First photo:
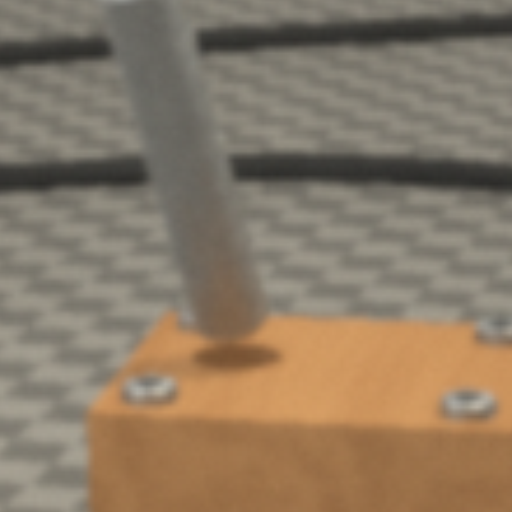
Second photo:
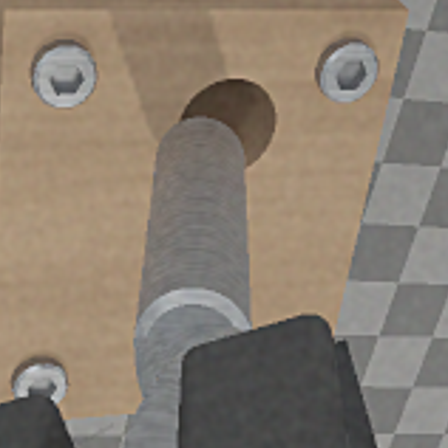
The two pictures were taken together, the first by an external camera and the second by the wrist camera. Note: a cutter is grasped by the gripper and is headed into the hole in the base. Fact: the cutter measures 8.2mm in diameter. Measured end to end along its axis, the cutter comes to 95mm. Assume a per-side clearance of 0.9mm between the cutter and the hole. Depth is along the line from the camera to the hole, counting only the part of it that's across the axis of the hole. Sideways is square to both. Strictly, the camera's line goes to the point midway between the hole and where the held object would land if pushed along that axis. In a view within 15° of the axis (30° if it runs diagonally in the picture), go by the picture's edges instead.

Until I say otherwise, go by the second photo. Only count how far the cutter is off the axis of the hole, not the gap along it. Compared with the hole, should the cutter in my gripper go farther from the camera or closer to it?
It should go farther from the camera.
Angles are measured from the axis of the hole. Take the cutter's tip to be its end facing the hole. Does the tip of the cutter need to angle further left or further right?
Further left
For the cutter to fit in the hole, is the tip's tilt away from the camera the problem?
Yes
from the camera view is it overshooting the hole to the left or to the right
to the left
